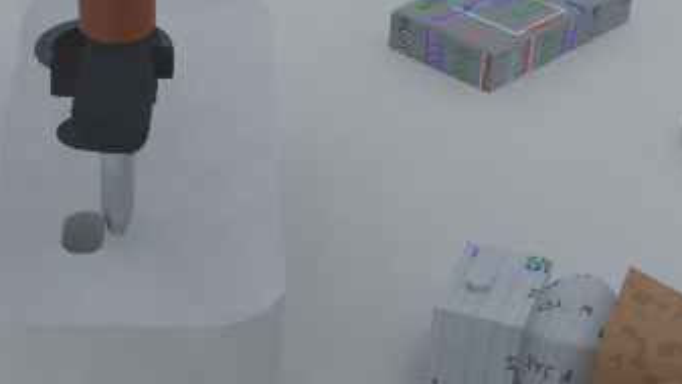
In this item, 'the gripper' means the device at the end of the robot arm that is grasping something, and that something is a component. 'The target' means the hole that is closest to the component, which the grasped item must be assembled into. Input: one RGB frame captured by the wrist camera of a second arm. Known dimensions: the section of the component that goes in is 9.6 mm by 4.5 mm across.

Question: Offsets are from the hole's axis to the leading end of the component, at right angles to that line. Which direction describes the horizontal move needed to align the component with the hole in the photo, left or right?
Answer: Left

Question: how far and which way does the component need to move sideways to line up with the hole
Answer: 4.9 mm left

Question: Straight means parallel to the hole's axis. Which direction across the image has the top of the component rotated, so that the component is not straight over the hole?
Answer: Right

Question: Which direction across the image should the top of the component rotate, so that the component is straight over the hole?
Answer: Left

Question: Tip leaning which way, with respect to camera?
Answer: Toward the camera.
